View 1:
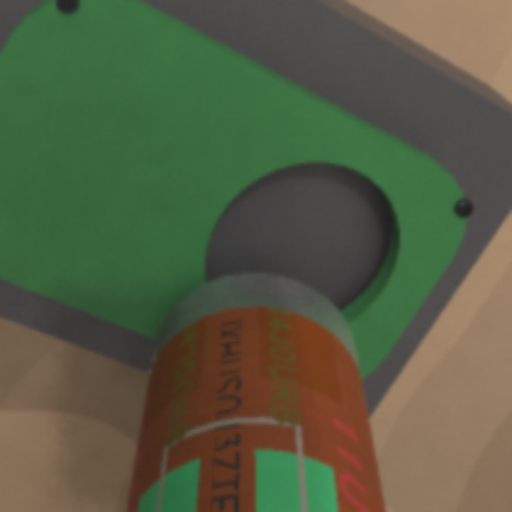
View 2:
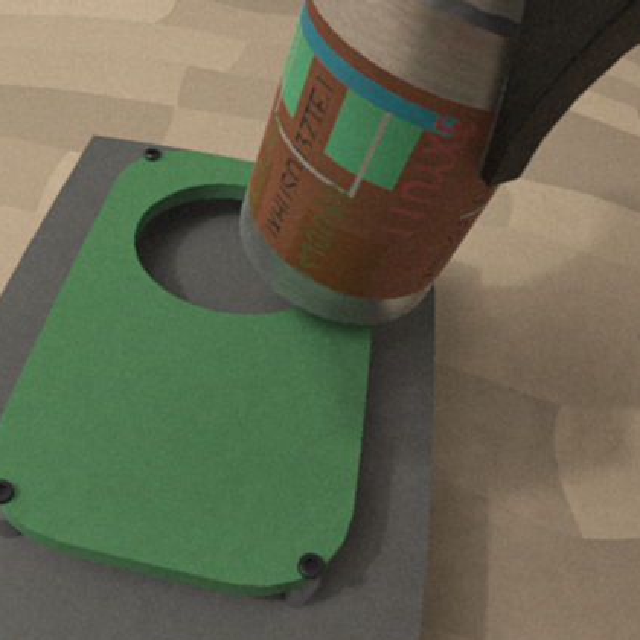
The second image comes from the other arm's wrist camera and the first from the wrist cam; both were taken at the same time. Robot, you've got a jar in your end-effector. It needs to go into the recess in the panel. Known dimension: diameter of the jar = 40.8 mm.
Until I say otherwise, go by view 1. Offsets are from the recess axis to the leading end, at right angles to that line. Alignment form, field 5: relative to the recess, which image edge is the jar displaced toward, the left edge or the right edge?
Left edge
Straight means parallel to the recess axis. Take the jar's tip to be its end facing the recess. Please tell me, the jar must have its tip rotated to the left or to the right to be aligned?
To the left.
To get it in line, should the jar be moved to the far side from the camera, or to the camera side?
To the camera side, 12.9 mm.
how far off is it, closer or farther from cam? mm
farther, 12.9 mm
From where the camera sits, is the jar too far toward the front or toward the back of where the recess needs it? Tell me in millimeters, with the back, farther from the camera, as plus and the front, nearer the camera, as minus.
+12.9 mm
